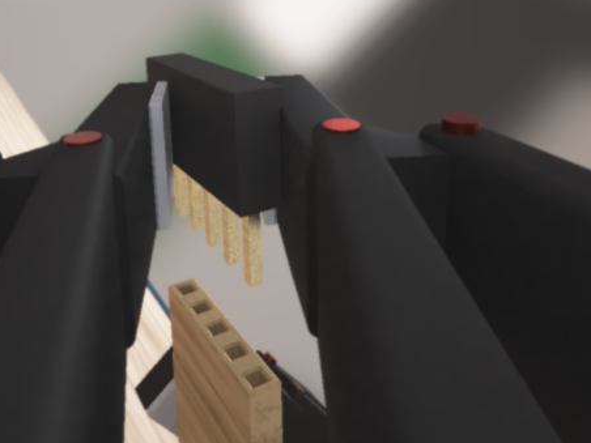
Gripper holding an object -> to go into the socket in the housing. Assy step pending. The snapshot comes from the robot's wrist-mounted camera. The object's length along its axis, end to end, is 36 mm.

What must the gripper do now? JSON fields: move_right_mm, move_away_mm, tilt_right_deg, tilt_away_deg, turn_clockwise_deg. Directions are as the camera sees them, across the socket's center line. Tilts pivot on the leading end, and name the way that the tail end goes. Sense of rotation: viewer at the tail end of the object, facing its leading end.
{"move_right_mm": -0.2, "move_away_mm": -0.3, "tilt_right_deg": 0, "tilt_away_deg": 0, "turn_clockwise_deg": 0}
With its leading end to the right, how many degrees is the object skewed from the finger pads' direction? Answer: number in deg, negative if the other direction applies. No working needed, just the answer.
0
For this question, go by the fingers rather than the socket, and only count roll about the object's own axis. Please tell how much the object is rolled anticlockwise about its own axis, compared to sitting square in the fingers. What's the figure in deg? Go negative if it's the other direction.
25
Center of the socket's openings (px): (217,327)
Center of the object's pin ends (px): (214,243)
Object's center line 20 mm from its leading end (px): (208,149)
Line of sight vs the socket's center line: 54°
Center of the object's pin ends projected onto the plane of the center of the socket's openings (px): (217,326)
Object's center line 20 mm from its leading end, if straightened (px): (209,149)
